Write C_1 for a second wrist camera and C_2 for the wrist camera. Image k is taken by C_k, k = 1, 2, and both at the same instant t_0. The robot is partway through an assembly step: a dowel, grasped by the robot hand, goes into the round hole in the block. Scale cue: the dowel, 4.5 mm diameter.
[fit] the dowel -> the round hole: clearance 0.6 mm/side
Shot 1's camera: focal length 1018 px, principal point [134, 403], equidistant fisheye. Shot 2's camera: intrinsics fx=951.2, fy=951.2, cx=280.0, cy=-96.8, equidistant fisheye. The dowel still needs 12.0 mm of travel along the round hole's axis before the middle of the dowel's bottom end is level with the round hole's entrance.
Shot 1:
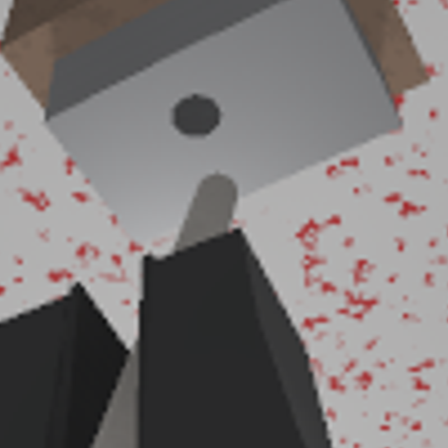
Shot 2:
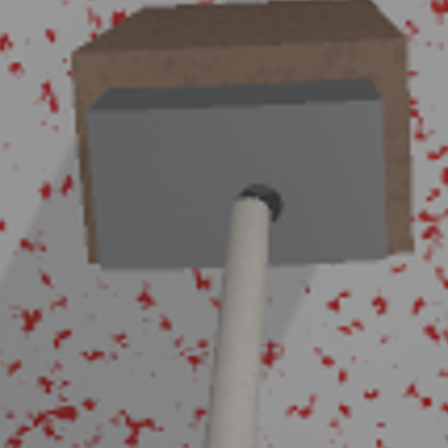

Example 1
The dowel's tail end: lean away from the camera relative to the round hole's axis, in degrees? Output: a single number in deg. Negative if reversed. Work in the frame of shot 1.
-19.1

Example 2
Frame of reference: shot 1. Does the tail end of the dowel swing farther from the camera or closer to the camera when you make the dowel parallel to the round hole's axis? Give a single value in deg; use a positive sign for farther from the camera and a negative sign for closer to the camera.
19.1

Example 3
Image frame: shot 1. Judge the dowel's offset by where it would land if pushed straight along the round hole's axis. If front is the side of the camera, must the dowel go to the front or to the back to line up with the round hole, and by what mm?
To the front, 2.7 mm.

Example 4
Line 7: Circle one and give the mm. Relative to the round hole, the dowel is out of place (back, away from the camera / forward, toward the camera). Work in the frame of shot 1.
Back, away from the camera, 2.7 mm

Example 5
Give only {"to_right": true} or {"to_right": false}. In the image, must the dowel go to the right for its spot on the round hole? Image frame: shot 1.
{"to_right": false}

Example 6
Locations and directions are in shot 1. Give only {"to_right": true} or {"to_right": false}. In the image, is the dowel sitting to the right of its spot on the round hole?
{"to_right": true}

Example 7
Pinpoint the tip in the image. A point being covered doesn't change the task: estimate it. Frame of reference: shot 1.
[217, 192]

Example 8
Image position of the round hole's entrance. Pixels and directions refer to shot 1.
[196, 116]

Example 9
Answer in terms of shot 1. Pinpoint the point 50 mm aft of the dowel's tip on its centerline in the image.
[146, 407]

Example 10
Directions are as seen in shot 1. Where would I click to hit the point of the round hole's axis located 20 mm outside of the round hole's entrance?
[202, 215]

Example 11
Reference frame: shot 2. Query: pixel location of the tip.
[250, 210]

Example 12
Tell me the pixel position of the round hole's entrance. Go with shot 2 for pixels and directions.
[259, 205]

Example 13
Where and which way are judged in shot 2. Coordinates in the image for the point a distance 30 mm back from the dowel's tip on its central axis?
[232, 414]

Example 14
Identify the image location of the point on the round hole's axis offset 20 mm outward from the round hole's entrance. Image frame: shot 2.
[253, 261]

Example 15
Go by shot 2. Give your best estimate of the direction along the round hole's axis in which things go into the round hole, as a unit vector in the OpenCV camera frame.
[0.01, 0.01, 1.00]

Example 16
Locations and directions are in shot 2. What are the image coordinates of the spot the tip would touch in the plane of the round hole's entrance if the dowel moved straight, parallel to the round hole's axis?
[253, 181]

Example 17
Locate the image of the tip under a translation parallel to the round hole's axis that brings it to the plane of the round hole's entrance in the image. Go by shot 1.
[213, 134]
